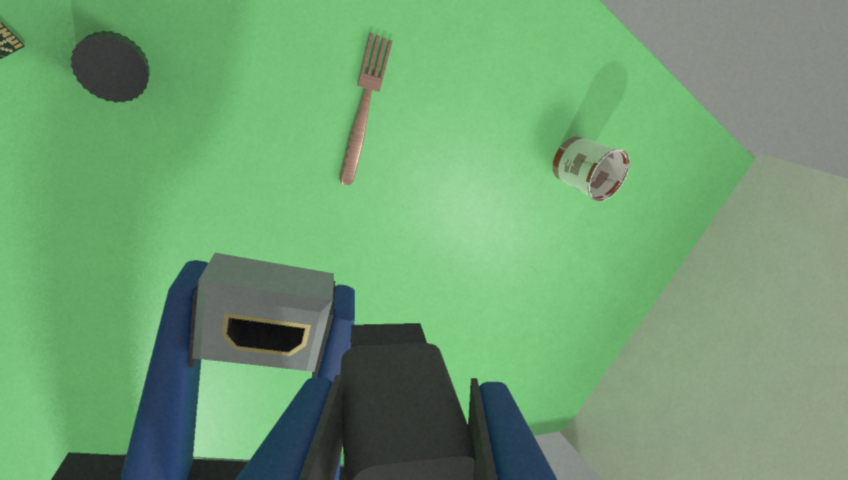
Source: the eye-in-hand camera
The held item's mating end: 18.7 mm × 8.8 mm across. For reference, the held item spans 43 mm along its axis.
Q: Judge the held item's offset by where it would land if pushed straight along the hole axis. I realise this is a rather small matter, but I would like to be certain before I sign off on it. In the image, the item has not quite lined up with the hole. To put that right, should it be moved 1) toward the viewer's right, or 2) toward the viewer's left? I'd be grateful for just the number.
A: 2

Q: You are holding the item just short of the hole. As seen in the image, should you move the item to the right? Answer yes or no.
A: No

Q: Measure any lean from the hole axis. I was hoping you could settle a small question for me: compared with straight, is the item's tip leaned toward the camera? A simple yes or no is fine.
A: No

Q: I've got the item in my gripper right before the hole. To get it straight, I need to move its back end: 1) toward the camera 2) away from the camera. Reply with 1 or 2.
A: 2

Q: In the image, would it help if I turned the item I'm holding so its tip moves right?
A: Yes

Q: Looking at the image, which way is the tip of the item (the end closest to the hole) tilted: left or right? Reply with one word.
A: left

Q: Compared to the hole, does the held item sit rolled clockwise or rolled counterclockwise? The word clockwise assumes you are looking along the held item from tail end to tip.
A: counterclockwise

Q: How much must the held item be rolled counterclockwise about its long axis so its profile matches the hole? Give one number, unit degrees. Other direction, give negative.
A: -9.7
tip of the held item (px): (385, 336)
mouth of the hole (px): (265, 336)
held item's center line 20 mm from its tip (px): (396, 391)
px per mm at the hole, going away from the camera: 2.9
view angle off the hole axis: 41.7°
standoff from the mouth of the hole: 2.2 mm
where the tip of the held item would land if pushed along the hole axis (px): (384, 331)
